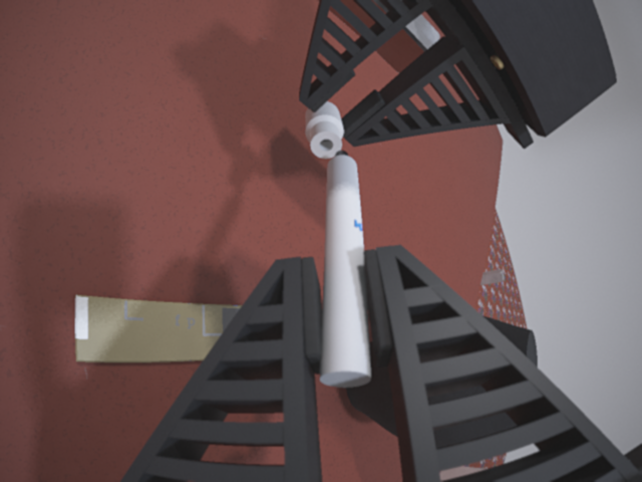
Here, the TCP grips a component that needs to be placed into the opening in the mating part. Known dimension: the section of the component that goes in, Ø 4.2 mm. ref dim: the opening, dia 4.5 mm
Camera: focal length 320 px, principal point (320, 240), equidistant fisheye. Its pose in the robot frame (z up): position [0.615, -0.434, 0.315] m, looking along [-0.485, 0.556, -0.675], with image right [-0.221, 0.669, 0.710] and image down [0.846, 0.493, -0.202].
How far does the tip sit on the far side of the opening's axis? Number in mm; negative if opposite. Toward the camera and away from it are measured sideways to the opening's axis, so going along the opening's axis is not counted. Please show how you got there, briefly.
Tip at (341, 155), opening at (326, 145)
Gap along the axis ≈ 4.4 mm
Pushed straight in, it lands at (340, 148)
Its miss has a component of 5.7 px away from the camera
Scale that way ≈ 2.74 px/mm
Offset = 5.7 / 2.74 = 2.1 mm
=> +2.1

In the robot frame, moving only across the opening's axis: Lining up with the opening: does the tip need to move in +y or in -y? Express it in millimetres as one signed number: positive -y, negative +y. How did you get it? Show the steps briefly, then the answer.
Move right ≈ -4.1 mm, along [-0.31, 0.54, 0.79]
Move away from the camera ≈ -2.1 mm, along [0.19, 0.84, -0.50]
y: -4.1 × 0.54 + -2.1 × 0.84 = -4.0 mm
=> +4.0

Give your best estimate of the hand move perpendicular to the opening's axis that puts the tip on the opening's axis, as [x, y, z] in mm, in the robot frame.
[0.9, -4.0, -2.2]

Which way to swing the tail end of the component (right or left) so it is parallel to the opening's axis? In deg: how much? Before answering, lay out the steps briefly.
Tip at (341, 155)
50 mm back along its center line: (344, 294)
If it were straight, that would be at (367, 292)
The difference has a component of 22.5 px left
At about 5.24 px/mm, that's 22.5 / 5.24 = 4.3 mm
Its tail end leans asin(4.3 / 50) = 5° that way, so its tip points right
=> 5° right

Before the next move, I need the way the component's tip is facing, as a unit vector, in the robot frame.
[-0.95, 0.05, -0.30]

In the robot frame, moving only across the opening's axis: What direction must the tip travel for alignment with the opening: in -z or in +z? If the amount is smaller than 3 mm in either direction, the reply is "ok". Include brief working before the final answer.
Move right ≈ -4.1 mm, along [-0.31, 0.54, 0.79]
Move away from the camera ≈ -2.1 mm, along [0.19, 0.84, -0.50]
z: -4.1 × 0.79 + -2.1 × -0.5 = -2.2 mm
=> ok

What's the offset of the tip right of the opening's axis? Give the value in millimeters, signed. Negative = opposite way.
+4.1

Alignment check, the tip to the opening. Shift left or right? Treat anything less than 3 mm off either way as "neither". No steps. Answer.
left
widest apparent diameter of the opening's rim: 14 px
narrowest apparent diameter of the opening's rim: 12 px
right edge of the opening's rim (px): (333, 144)
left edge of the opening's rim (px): (319, 146)
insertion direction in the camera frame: [-0.05, -0.72, 0.70]
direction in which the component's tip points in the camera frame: [0.04, -0.72, 0.69]
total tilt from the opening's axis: 5°
